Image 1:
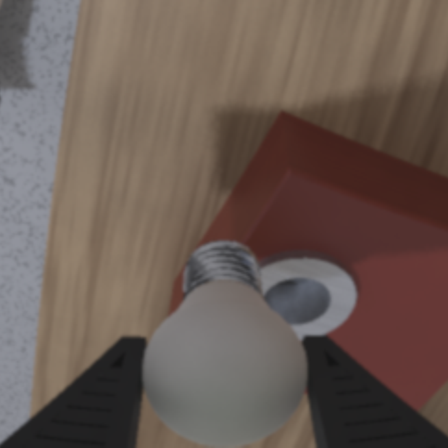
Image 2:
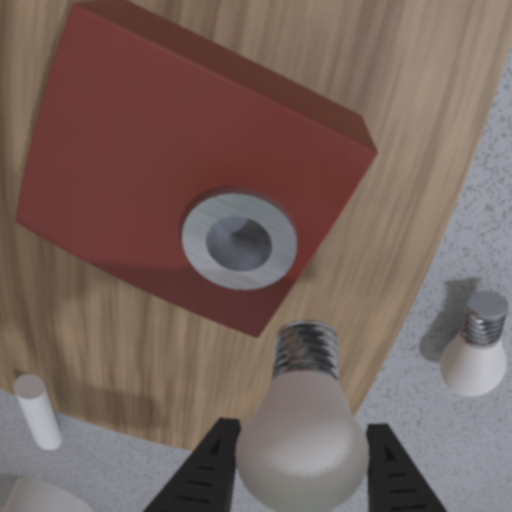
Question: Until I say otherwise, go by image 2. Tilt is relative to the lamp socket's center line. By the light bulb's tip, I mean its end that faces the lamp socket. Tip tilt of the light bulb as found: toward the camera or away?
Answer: As found, the tip is tilted 7° toward the camera.
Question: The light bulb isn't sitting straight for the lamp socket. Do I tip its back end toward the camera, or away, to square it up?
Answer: Toward
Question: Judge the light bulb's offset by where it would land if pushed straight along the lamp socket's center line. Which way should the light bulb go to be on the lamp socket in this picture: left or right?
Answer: left
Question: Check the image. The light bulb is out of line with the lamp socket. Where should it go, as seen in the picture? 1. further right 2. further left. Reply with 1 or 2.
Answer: 2
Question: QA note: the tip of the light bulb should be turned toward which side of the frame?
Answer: Left
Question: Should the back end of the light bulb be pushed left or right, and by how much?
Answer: Right, 2°
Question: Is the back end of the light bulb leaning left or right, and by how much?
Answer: Left, 2°
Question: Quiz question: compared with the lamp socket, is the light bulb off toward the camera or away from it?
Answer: Away from it
